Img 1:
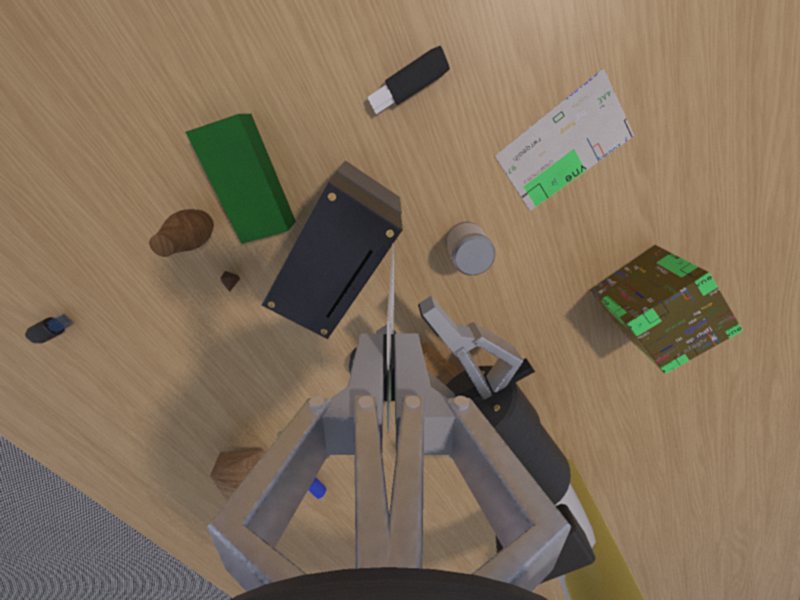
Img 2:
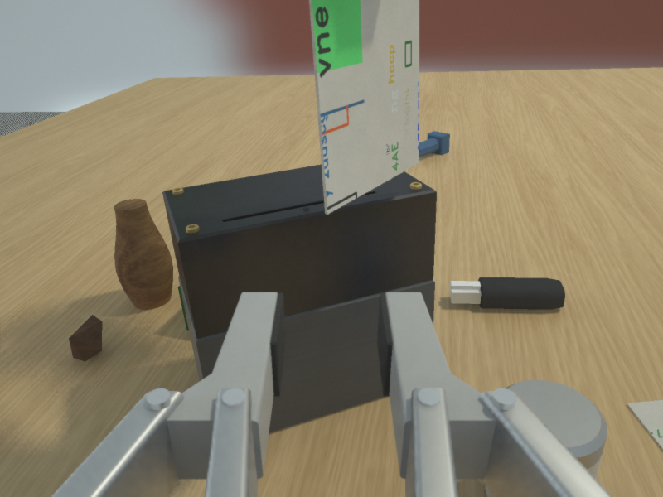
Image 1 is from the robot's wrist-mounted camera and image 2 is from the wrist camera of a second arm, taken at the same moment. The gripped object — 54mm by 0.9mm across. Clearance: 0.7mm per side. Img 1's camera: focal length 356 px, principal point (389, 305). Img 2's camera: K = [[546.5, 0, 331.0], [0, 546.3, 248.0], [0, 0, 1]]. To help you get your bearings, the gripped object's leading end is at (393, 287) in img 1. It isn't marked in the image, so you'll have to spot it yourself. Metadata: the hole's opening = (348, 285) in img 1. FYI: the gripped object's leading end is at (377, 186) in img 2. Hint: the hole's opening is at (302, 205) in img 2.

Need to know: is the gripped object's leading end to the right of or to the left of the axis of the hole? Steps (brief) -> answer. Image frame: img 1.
Tip at (393, 287), hole at (348, 285)
Gap along the axis ≈ 10.6 mm
Pushed straight in, it lands at (392, 279)
Its miss has a component of 43.6 px right
Scale that way ≈ 1.61 px/mm
Offset = 43.6 / 1.61 = 27.1 mm
Answer: Right
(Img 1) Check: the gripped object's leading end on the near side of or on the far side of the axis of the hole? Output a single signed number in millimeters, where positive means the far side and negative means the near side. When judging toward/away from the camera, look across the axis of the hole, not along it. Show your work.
Img 1: tip at (393, 287), hole at (348, 285)
Img 2: tip at (377, 186), hole at (302, 205)
Let g be the gap along the axis, d the offset away from img 1's camera, and s the offset to the right in img 1
s ≈ 27.1 mm
In img 1 it looks -5.2 mm out along the axis: 0.45 g + 0.89 d - 0.12 s = -5.2
In img 2 it looks 4.3 mm out along the axis: 0.93 g - 0.26 d - 0.28 s = 4.3
Solving: g = 10.7 mm, d = -7.6 mm
Answer: -7.6
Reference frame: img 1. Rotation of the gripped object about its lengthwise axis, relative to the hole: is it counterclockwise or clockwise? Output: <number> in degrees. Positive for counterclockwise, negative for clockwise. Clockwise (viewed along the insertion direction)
33
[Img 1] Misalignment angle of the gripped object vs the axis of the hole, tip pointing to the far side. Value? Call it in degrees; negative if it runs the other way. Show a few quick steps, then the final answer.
If it were straight, the gripped object would be seen about 26° from end-on
It's seen about 25° from end-on
Its tail end leans 26 - 25 = 1° to the near side, so its tip points to the far side
Answer: 1
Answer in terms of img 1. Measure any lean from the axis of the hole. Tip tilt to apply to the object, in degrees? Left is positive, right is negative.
+2°
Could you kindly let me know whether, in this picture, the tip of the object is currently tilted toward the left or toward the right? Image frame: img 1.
The tip is tilted toward the right.
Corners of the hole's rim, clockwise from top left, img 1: (369, 249), (373, 251), (329, 318), (326, 316)
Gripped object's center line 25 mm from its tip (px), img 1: (392, 307)
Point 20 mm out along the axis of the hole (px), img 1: (344, 301)
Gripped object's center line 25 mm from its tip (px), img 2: (374, 105)
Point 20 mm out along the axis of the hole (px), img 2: (297, 149)
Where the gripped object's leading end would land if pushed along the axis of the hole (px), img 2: (377, 217)
